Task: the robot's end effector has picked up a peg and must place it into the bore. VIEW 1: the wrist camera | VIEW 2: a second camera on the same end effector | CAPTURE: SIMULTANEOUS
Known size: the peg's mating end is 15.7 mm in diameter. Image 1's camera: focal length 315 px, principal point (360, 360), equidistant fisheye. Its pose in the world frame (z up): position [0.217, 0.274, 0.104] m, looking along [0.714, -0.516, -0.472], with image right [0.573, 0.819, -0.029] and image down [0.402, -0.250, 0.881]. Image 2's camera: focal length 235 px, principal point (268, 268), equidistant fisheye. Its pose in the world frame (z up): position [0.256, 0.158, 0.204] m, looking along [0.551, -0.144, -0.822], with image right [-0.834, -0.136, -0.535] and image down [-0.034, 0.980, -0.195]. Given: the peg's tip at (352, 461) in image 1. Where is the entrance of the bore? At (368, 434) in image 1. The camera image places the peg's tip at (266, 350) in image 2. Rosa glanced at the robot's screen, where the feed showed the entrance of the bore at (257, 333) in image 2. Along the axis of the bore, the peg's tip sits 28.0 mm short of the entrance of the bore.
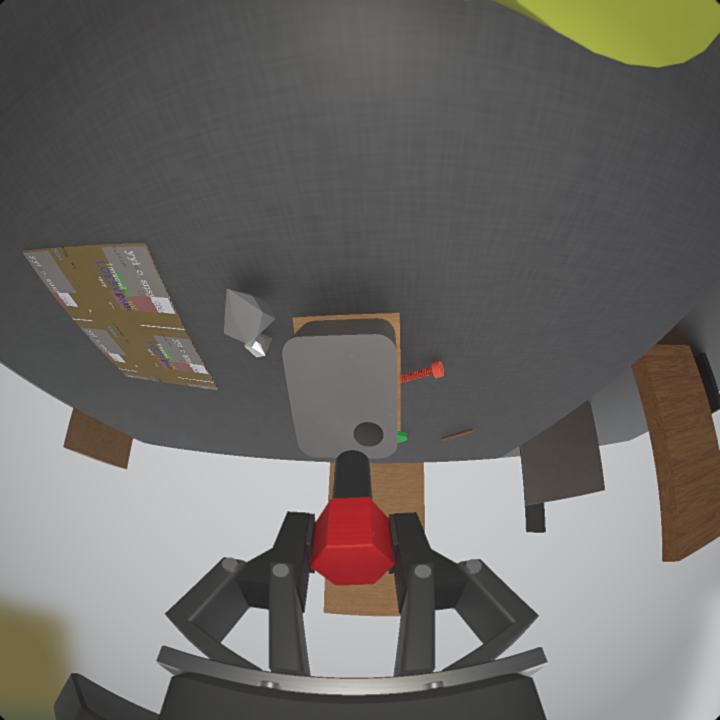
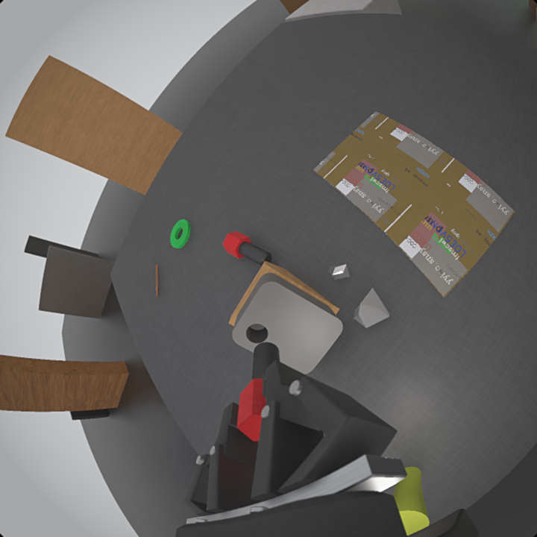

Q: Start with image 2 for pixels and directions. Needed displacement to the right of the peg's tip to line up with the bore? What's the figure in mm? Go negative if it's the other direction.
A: -6.4
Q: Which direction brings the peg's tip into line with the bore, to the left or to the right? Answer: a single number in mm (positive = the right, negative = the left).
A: -6.4
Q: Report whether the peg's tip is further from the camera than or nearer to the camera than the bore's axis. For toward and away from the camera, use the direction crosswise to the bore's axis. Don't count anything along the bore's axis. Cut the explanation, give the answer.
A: nearer
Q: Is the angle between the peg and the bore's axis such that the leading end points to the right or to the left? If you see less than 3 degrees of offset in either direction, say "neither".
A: neither
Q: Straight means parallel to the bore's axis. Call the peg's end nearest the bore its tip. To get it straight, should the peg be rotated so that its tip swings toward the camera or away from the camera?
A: Away from the camera
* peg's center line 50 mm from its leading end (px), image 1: (352, 547)
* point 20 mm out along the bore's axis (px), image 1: (365, 458)
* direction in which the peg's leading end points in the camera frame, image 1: [-0.02, -0.30, 0.95]
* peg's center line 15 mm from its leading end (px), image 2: (266, 365)
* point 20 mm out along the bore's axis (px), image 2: (256, 347)
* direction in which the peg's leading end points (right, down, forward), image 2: [-0.02, -0.30, 0.95]
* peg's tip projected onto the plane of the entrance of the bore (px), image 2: (265, 331)
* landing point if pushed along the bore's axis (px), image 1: (358, 428)
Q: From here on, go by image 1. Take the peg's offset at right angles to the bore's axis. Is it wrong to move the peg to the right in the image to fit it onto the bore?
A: No
